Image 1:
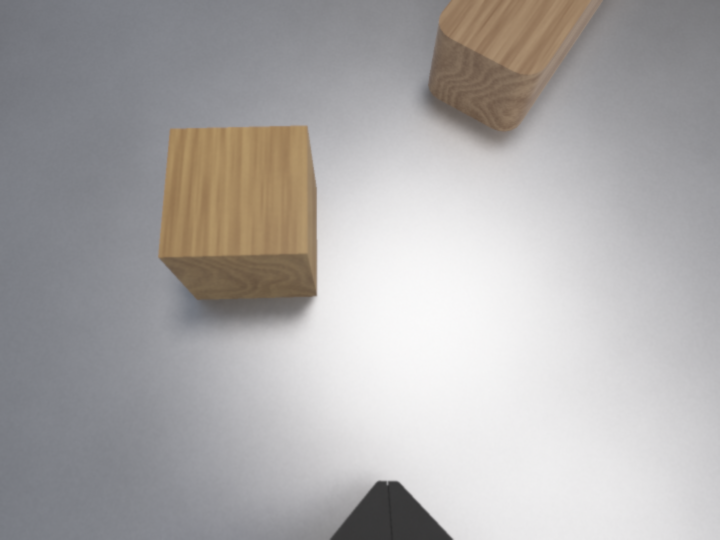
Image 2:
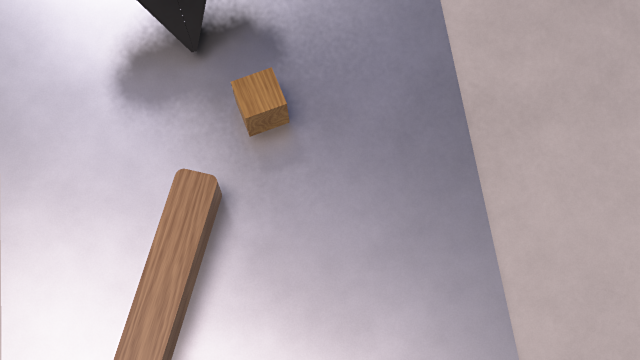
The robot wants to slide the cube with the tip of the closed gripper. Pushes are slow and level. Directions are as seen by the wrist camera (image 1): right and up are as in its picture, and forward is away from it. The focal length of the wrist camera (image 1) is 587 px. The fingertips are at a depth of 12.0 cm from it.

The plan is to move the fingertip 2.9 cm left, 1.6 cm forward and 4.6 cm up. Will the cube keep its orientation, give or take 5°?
Yes

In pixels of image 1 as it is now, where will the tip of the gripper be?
(259, 266)
